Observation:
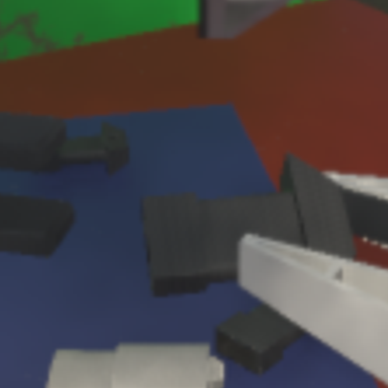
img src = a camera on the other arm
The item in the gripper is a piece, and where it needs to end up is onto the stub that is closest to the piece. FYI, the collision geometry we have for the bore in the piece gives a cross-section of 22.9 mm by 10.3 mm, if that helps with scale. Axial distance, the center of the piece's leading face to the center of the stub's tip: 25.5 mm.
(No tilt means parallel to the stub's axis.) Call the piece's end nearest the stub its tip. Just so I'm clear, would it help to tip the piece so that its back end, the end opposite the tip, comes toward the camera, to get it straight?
Yes

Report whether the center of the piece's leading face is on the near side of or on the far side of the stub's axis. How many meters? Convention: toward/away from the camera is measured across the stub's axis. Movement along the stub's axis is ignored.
Can't tell exactly from this view: somewhere between 0.003 m to the near side and 0.010 m to the far side. A closer look or another angle would help.

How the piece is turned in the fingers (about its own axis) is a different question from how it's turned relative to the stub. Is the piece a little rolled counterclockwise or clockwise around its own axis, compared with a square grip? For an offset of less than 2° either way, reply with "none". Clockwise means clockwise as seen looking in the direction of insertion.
Counterclockwise

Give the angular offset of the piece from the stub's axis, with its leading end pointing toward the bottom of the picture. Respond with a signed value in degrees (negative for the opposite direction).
13

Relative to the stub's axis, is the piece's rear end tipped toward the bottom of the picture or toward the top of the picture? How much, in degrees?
Up, 13°

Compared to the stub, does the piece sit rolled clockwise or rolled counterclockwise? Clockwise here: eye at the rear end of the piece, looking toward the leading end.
Counterclockwise

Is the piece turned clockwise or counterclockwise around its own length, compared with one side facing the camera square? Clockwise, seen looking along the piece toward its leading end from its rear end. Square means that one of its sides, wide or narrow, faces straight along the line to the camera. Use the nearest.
Clockwise

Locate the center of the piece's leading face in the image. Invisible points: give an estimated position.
(146, 247)

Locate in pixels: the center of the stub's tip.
(64, 229)

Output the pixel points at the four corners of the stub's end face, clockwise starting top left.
(74, 207), (75, 221), (54, 252), (52, 238)

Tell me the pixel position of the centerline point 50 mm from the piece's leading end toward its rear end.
(314, 229)

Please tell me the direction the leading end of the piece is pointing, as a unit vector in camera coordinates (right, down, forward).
[-0.99, 0.09, -0.12]

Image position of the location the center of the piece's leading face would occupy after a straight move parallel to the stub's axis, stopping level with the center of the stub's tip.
(64, 237)
